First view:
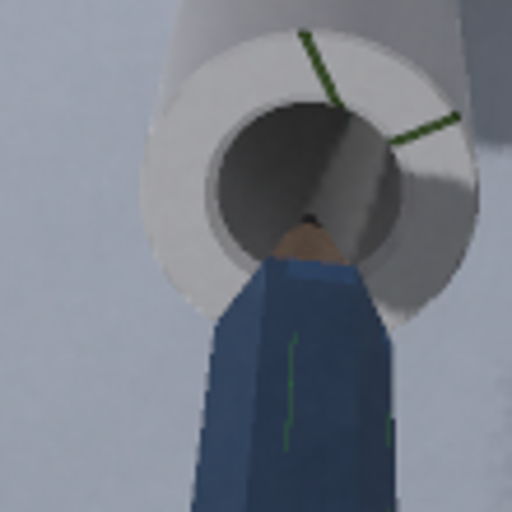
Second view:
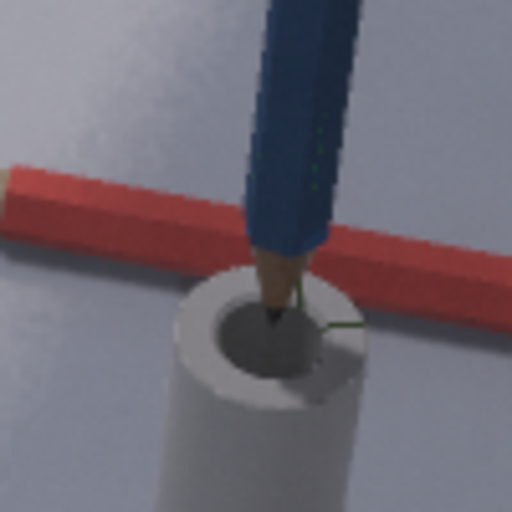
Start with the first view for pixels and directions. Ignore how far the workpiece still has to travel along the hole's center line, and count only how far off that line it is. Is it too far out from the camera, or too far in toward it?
Too far out from the camera, 0.7 mm.

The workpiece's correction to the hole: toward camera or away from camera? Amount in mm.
Toward camera, 0.7 mm.
